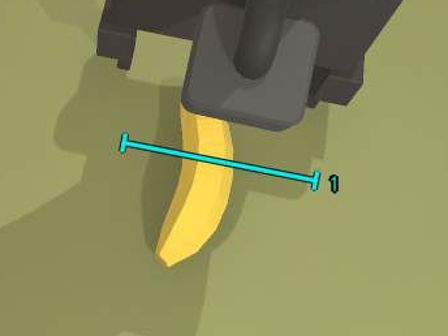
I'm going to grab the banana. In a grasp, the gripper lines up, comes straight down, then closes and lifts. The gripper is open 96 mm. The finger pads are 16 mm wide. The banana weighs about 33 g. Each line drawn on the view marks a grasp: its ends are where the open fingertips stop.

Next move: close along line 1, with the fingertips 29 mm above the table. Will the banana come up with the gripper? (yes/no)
no
